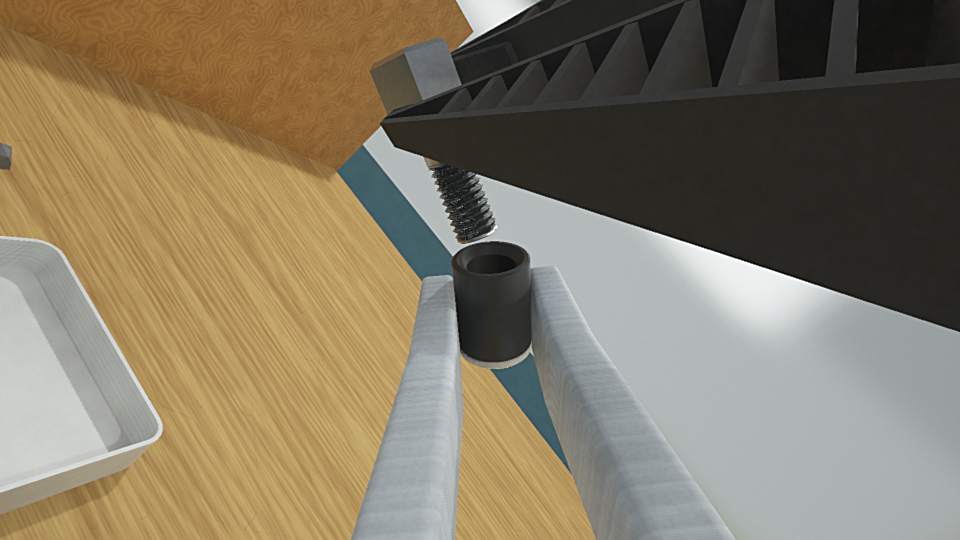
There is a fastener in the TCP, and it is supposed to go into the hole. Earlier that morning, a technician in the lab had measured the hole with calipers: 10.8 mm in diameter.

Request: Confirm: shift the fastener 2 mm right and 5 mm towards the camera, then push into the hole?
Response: Not yet. Swing the fastener's back end 17 degrees right and 9 degrees towards the camera, pivoting on its tip. Then make that move, and push it straight in.
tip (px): (477, 235)
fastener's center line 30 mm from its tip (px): (426, 101)
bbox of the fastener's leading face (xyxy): [458, 226, 498, 244]
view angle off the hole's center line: 63 degrees
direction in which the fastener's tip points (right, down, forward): [0.35, 0.88, 0.31]
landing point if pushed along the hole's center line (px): (478, 248)
